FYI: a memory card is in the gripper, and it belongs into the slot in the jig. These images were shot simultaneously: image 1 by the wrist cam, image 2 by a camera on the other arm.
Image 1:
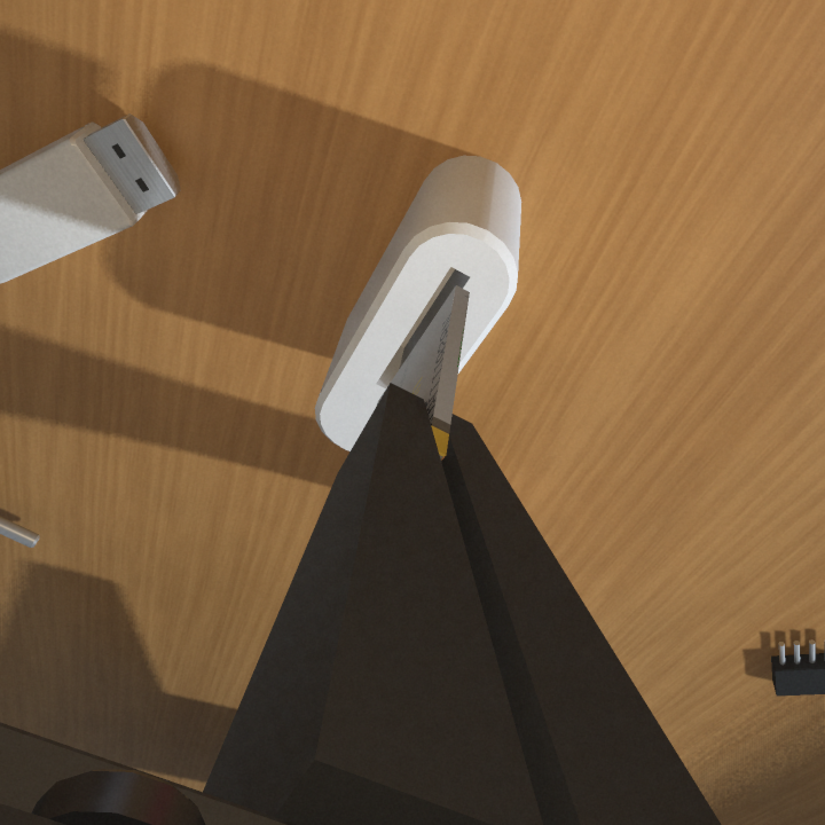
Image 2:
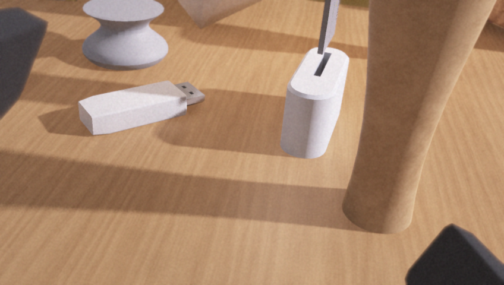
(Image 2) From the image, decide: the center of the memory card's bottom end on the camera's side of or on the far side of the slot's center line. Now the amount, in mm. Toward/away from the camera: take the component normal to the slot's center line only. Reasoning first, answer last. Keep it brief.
Image 2: leading end at [325, 43], slot at [322, 63]
Image 1: leading end at [420, 349], slot at [420, 334]
Let g be the gap along the axis, d the offset away from image 2's camera, and s the offset to the right in image 2
s ≈ 0.2 mm
In image 2 it looks 7.7 mm out along the axis: 0.92 g + 0.38 d = 7.7
In image 1 it looks 2.2 mm out along the axis: 0.57 g - 0.81 d + 0.14 s = 2.2
Solving: g = 7.3 mm, d = 2.5 mm
Answer: 2.5 mm to the far side
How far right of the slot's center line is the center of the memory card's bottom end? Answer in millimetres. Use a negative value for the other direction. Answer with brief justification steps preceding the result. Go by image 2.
Leading end at [325, 43], slot at [322, 63]
Gap along the axis ≈ 7.3 mm
Pushed straight in, it lands at [323, 61]
Its miss has a component of 0.4 px right
Scale that way ≈ 2.57 px/mm
Offset = 0.4 / 2.57 = 0.2 mm
Answer: +0.2
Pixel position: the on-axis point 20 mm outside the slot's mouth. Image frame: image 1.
[400, 418]
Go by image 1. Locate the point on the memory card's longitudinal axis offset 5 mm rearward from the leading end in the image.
[416, 370]
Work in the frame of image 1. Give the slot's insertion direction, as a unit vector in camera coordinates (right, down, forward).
[0.14, -0.64, 0.76]
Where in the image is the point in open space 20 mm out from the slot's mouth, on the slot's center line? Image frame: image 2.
[330, 13]
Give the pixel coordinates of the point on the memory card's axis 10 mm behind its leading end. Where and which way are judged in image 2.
[329, 18]
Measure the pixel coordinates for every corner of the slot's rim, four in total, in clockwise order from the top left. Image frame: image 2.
[324, 51], [332, 53], [320, 76], [311, 75]
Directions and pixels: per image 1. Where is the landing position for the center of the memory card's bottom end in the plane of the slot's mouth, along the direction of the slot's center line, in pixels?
[426, 321]
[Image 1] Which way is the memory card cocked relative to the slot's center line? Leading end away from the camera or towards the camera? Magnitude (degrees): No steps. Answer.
0°
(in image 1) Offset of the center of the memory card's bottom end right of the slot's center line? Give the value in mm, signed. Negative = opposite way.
+0.6
